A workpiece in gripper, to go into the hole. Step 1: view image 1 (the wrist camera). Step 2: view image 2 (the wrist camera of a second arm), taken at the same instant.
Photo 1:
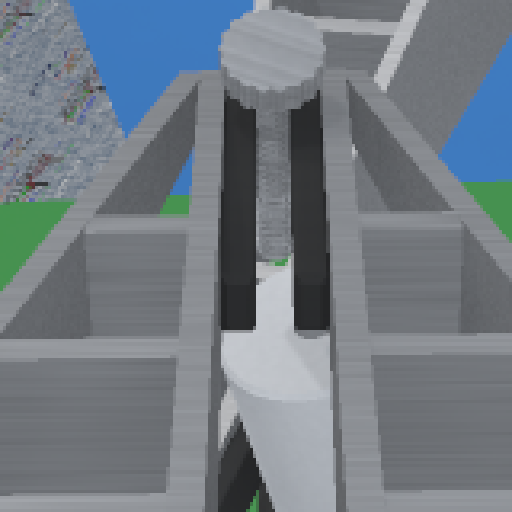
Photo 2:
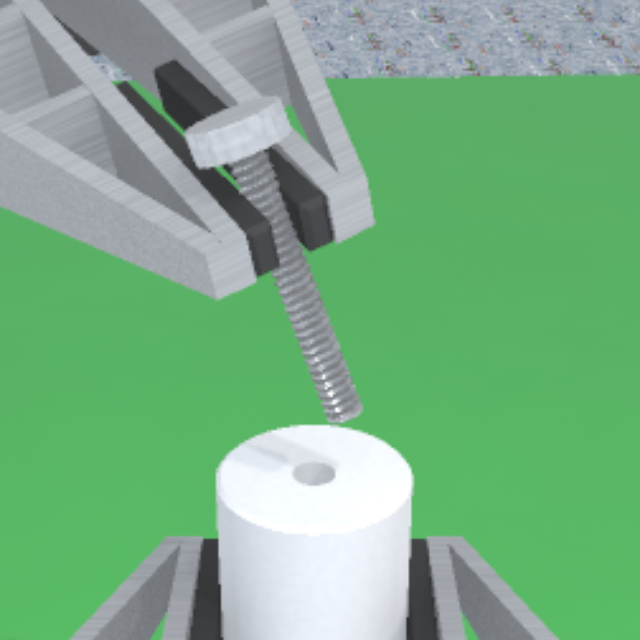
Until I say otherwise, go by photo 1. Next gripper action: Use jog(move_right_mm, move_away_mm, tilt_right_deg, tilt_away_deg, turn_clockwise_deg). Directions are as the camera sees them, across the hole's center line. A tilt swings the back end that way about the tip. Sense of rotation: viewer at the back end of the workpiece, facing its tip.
jog(1.0, -2.6, -10, 20, 0)
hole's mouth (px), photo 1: (315, 323)
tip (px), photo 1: (275, 245)
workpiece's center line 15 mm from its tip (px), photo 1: (273, 128)
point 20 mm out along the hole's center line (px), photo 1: (248, 117)
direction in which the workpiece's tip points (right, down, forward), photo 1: [0.01, 0.63, 0.77]
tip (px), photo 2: (345, 415)
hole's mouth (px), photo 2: (314, 473)
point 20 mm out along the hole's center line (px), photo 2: (313, 240)
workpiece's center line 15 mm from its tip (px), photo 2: (276, 233)
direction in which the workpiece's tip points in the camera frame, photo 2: [0.34, 0.85, 0.41]
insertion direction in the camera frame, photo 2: [0.00, 0.81, 0.58]
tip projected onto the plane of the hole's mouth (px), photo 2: (344, 483)
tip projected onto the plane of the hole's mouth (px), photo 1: (295, 306)

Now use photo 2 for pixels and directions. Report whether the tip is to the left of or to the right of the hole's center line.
right

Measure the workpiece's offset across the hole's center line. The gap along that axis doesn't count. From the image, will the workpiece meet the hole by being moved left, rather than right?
Yes
